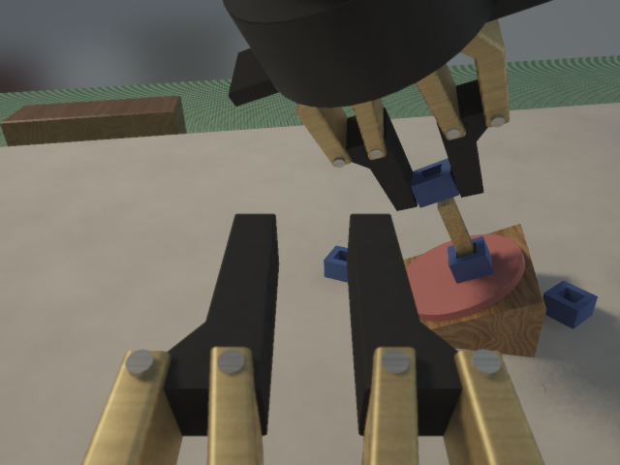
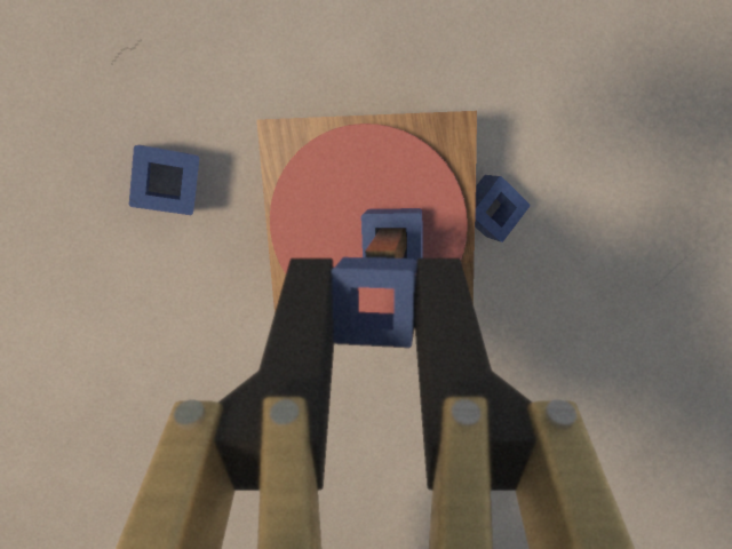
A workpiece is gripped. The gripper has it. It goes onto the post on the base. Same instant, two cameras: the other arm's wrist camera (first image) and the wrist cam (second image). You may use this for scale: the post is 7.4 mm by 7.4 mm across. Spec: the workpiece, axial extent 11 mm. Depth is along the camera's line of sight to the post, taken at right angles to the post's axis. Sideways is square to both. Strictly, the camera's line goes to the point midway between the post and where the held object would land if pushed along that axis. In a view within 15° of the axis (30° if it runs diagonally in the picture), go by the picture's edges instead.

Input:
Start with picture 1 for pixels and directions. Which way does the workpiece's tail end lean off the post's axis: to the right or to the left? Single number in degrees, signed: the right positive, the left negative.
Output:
0
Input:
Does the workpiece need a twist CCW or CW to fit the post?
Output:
It needs a 2° twist CCW.
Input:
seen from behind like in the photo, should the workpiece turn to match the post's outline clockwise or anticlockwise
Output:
anticlockwise
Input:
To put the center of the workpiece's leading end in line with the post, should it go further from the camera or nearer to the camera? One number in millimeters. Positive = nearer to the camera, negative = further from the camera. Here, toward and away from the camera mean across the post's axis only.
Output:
-5.1
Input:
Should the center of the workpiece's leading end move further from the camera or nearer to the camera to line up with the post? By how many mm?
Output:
5.1 mm further
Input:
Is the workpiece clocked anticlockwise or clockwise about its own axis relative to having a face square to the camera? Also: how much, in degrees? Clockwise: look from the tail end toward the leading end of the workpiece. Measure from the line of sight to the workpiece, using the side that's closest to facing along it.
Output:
11° clockwise
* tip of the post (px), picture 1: [445, 202]
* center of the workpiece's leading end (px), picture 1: [440, 193]
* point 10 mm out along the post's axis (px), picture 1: [437, 183]
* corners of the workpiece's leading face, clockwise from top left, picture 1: [422, 191], [459, 178], [459, 195], [419, 208]
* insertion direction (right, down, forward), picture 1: [0.46, 0.81, 0.36]
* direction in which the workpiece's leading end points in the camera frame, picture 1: [0.46, 0.81, 0.36]
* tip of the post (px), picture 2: [380, 265]
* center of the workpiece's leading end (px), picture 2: [378, 293]
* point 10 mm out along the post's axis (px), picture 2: [375, 276]
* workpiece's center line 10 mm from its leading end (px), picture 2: [372, 307]
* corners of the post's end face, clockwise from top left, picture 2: [365, 250], [394, 250], [395, 279], [366, 279]
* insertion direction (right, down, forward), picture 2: [0.13, -0.28, 0.95]
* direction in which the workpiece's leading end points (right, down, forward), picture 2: [0.13, -0.28, 0.95]
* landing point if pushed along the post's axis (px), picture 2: [381, 285]
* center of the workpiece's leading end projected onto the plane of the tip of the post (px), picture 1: [445, 206]
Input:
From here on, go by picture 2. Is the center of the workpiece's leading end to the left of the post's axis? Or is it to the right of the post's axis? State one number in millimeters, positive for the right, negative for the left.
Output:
2.4
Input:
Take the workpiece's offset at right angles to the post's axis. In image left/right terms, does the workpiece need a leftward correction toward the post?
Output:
Yes
